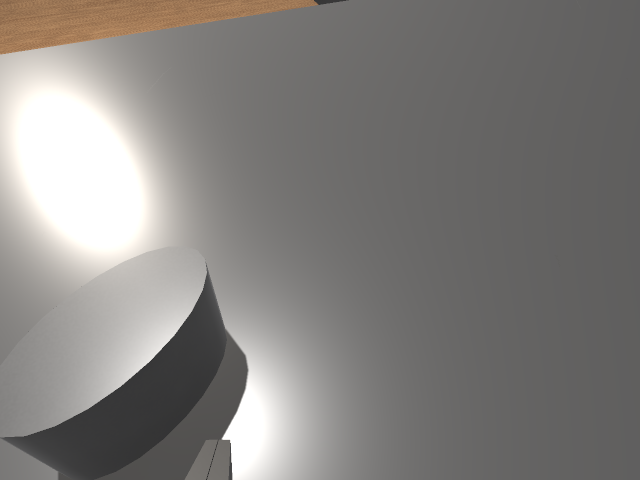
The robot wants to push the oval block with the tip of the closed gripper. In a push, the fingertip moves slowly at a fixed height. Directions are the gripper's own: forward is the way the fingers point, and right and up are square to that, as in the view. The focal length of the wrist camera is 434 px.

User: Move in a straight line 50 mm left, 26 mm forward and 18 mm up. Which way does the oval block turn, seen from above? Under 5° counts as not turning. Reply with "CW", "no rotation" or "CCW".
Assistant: CW

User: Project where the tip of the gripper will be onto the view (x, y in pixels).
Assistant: [69, 343]

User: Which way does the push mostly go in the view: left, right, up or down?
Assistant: left

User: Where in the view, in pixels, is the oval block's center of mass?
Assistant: [131, 360]

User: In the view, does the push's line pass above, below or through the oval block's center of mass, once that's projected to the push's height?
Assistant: Below it

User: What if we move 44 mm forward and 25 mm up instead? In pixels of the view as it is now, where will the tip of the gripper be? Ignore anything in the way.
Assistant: [242, 301]

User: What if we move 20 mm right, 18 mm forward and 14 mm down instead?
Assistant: [299, 450]

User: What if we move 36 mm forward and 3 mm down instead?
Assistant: [241, 385]
